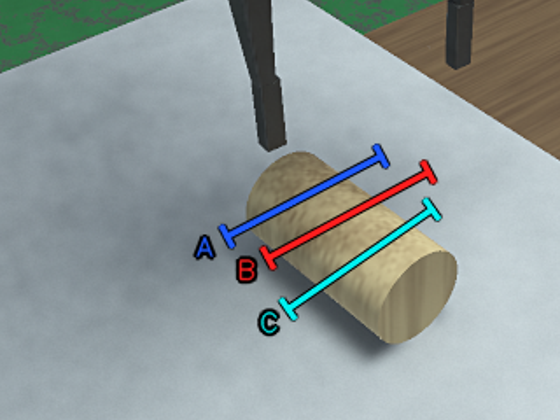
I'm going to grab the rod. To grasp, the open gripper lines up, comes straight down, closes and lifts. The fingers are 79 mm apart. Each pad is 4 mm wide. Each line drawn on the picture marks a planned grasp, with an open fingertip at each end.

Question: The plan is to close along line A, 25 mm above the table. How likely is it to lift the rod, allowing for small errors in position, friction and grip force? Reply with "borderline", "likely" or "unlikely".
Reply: likely
